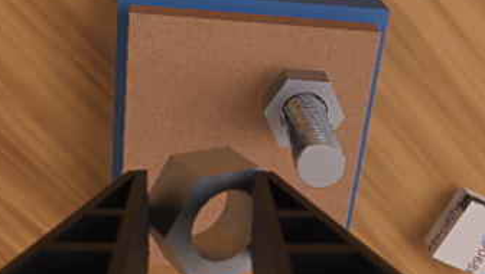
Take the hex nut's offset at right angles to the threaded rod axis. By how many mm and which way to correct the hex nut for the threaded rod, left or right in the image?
26 mm right
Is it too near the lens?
Yes
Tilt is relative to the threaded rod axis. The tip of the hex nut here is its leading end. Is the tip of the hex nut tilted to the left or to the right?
The tip is tilted to the left.
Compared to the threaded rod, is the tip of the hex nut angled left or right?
Left.
